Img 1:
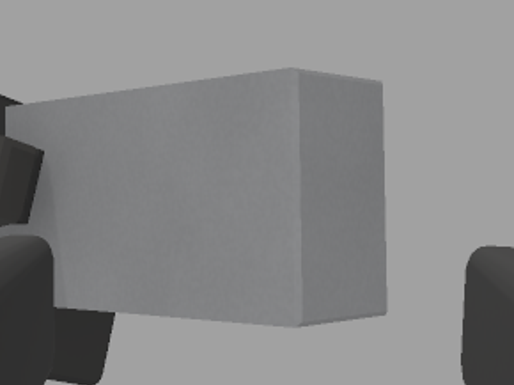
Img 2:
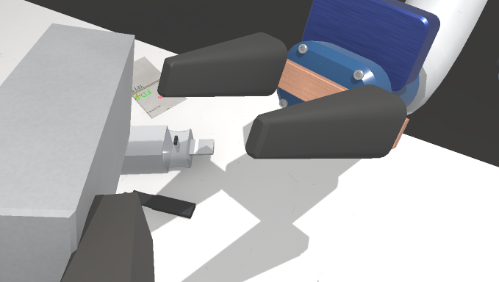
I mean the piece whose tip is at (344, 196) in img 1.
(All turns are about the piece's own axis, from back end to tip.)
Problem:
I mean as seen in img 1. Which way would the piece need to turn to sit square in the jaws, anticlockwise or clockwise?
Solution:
clockwise

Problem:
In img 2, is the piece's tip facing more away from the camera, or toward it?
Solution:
away

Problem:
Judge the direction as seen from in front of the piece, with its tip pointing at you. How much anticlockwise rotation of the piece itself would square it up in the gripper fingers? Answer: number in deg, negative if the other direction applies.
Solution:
-16

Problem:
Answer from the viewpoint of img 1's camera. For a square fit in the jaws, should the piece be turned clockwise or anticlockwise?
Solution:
clockwise

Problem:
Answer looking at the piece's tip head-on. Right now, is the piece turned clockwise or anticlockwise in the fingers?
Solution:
anticlockwise
